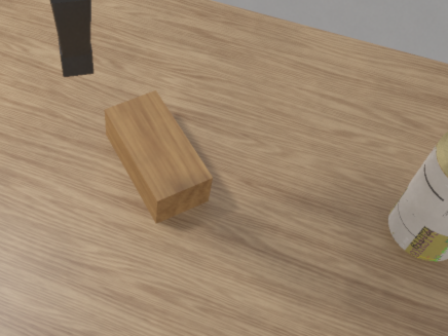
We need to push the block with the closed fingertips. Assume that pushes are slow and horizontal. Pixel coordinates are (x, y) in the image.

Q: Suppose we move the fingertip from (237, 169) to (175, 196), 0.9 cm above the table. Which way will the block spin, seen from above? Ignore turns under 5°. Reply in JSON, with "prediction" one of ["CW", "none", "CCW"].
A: {"prediction": "CW"}
